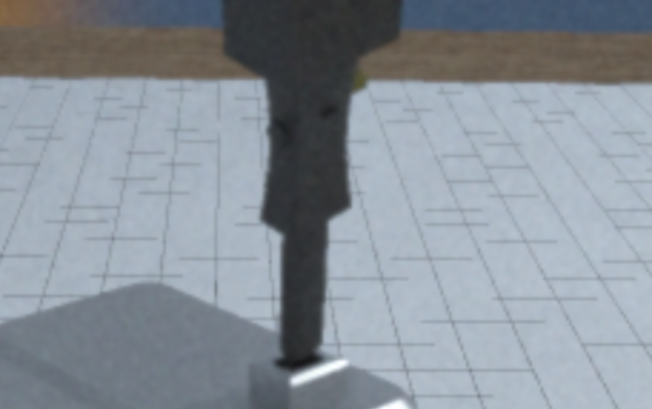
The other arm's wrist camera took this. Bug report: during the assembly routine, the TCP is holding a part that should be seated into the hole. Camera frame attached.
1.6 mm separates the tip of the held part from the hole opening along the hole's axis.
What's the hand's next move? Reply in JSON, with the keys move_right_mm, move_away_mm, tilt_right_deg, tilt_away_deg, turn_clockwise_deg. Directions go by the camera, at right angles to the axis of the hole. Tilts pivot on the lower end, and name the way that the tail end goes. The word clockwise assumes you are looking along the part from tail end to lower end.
{"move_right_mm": -0.2, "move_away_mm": 0.2, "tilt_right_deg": 0, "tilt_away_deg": 18, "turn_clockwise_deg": 0}

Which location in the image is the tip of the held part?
[301, 346]

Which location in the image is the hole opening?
[298, 360]

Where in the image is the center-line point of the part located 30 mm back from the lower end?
[311, 66]

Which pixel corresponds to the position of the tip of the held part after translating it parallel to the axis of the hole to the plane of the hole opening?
[300, 361]

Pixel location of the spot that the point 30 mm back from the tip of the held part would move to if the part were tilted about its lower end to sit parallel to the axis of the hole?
[311, 24]
